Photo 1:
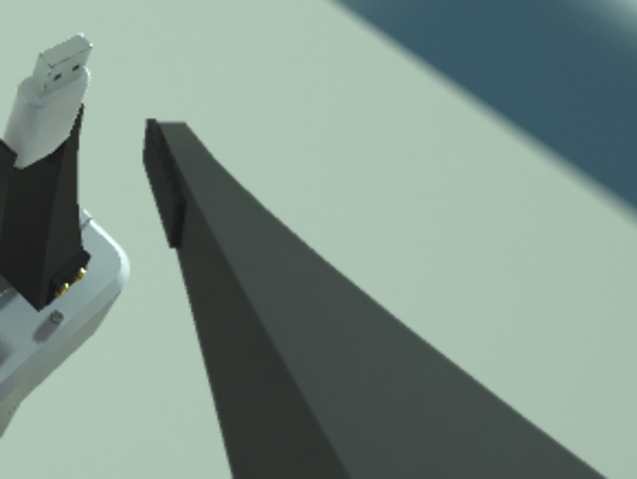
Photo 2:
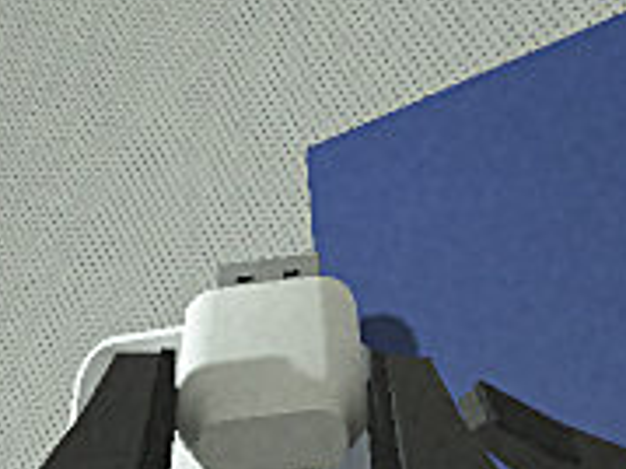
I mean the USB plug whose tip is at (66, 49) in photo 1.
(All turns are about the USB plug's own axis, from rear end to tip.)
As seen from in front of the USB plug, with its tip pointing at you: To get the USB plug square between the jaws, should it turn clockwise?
No
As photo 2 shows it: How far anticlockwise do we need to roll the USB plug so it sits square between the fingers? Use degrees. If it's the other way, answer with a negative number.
-8
